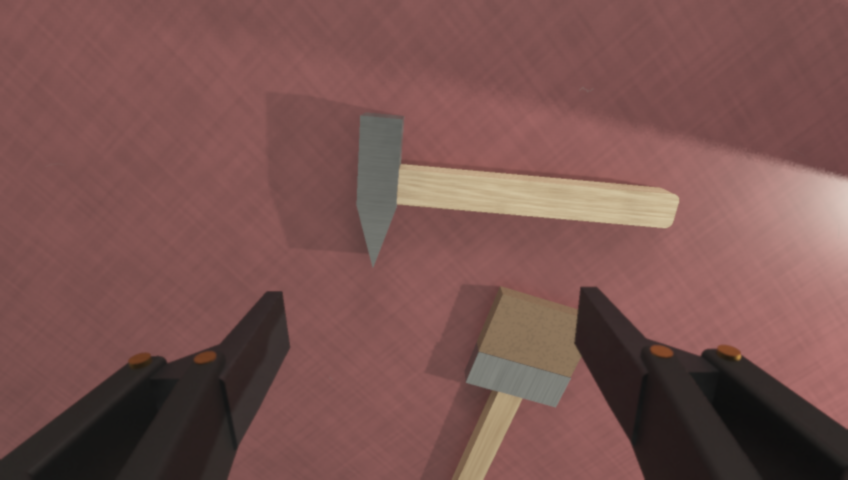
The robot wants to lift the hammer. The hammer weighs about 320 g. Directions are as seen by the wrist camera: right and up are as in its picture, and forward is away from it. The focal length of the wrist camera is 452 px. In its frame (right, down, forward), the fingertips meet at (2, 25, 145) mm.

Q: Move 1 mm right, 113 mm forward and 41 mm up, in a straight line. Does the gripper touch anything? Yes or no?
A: No

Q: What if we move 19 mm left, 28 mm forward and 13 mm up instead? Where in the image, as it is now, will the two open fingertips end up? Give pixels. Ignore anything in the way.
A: (260, 273) and (503, 269)

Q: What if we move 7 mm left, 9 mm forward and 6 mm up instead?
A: (274, 297) and (548, 293)

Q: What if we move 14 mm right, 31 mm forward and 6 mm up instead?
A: (346, 290) and (585, 287)

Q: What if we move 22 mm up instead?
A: (286, 251) and (577, 246)
